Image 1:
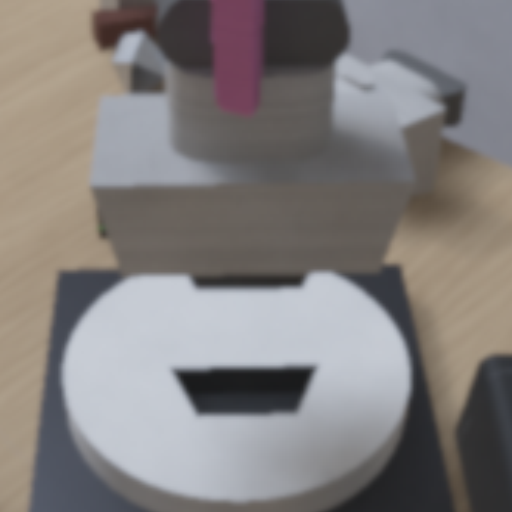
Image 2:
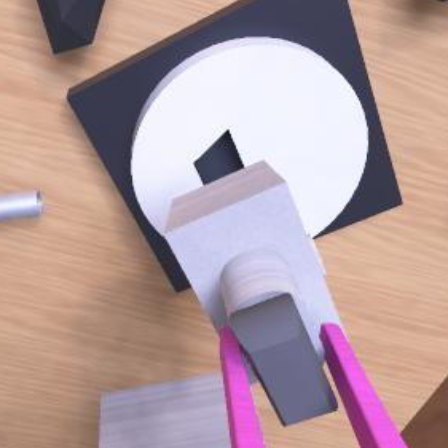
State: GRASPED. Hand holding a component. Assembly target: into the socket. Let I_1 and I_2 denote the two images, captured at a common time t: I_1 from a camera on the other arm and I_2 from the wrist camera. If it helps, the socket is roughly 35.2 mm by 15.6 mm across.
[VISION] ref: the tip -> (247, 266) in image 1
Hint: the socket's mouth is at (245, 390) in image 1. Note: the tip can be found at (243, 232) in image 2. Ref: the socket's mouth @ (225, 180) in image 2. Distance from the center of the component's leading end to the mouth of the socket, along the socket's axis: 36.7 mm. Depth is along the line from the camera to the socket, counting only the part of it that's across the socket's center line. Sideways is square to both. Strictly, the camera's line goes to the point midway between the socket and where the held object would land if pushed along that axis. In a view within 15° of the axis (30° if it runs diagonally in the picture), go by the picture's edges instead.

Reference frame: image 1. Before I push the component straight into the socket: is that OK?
Yes. It's lined up and straight, so slide it straight in.
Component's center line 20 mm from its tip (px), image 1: (249, 188)
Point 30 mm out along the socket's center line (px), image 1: (247, 291)
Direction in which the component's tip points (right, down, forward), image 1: [-0.01, 0.75, 0.66]
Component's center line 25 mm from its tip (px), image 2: (258, 280)
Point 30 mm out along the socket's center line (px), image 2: (239, 222)
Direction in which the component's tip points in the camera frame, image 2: [0.02, -0.57, 0.82]
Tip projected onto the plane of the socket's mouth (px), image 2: (225, 179)
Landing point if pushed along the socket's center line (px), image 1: (245, 390)
